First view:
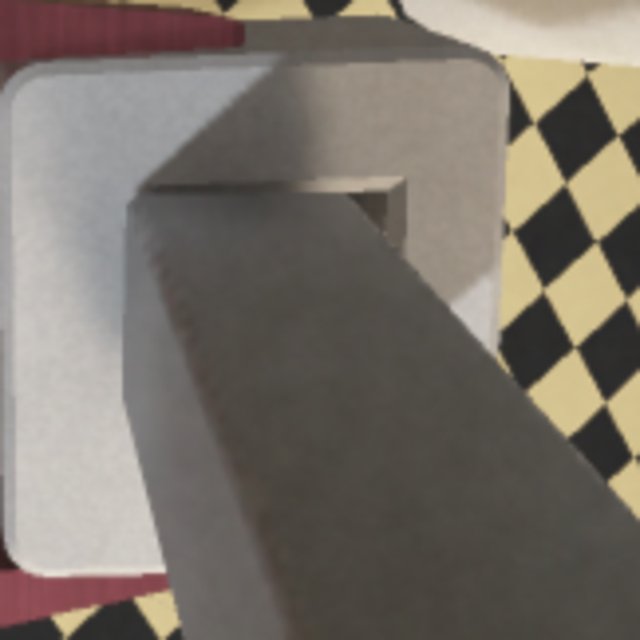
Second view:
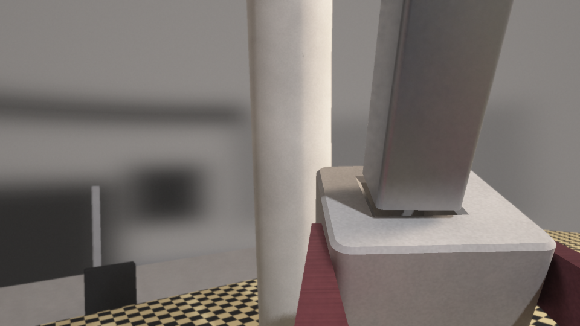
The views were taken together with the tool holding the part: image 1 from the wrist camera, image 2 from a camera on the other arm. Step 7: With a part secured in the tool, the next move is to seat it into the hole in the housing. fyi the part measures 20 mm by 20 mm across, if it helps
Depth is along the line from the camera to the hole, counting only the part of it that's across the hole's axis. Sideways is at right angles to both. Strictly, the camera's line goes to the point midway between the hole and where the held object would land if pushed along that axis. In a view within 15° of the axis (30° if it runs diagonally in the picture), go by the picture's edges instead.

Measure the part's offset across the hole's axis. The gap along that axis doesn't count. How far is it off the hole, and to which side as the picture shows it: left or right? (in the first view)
4 mm to the left

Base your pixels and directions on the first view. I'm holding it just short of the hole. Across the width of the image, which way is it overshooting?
To the left.

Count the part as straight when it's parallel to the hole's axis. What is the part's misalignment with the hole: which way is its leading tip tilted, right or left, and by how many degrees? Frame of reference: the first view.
Right, 3 degrees

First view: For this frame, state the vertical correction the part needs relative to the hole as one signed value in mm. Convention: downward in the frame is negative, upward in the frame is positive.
-1 mm

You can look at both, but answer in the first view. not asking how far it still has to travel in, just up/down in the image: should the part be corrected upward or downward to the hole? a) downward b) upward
a
